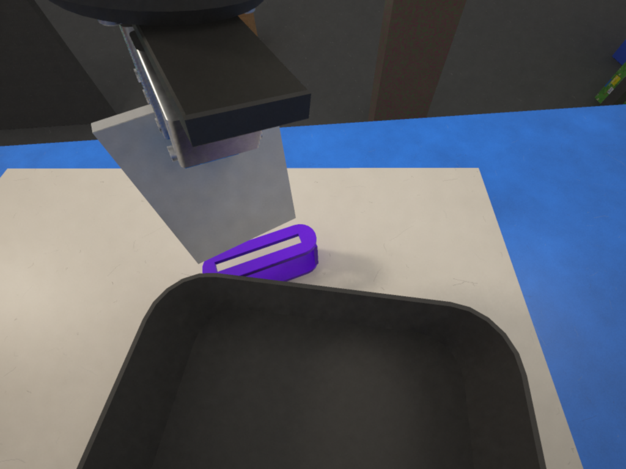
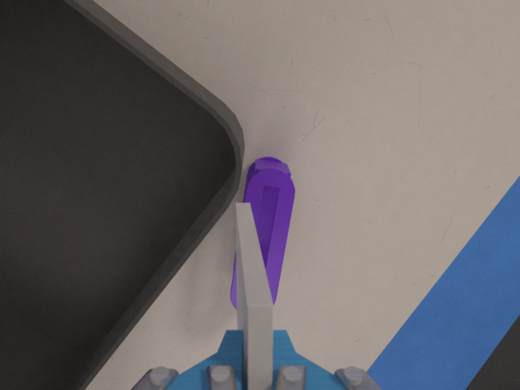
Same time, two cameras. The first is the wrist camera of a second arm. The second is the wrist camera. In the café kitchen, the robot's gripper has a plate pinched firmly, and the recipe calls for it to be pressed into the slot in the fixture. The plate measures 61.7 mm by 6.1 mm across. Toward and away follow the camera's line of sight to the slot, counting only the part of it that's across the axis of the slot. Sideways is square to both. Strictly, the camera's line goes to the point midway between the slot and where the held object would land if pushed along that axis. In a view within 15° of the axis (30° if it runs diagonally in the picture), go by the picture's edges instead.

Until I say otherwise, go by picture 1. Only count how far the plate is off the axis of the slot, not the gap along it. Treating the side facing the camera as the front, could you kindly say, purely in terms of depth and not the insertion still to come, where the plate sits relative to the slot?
In front of it
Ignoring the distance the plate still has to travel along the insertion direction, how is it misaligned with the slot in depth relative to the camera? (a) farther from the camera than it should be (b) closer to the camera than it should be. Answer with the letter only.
b
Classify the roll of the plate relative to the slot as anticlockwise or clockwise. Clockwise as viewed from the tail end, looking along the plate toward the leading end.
anticlockwise
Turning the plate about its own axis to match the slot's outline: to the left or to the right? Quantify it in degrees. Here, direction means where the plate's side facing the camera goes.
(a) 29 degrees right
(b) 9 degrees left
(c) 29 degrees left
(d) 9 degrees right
b
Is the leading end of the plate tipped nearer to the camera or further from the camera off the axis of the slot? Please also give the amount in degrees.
nearer, 4 degrees
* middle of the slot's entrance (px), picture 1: (258, 252)
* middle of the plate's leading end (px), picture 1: (247, 236)
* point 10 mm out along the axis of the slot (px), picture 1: (255, 245)
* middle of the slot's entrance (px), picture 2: (262, 243)
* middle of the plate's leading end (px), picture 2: (243, 269)
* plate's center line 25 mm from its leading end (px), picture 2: (246, 296)
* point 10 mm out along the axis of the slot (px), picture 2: (262, 250)
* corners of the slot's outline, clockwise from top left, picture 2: (264, 185), (279, 187), (260, 298), (246, 296)
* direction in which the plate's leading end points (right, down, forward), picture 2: [-0.08, -0.27, 0.96]
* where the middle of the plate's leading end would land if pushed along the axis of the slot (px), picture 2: (244, 238)
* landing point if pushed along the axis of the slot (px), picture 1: (260, 264)
